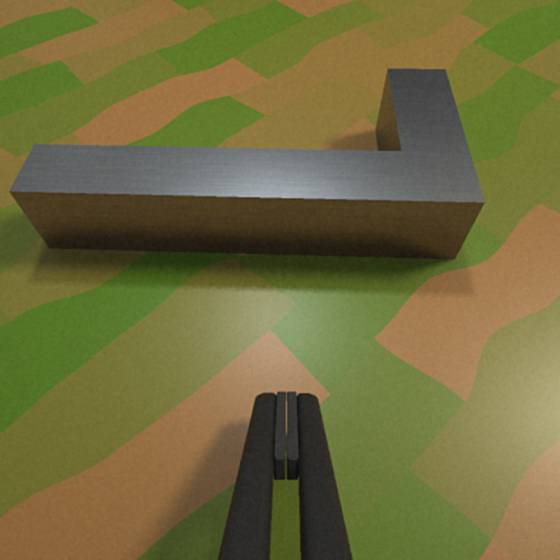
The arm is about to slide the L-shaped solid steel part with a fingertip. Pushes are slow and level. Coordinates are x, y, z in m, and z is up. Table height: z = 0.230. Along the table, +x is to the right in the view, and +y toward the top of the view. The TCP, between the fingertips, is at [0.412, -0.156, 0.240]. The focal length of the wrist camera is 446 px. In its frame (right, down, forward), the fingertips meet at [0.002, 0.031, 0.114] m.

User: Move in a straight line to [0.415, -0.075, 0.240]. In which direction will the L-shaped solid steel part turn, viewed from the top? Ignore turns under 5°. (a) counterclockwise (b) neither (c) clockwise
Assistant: b
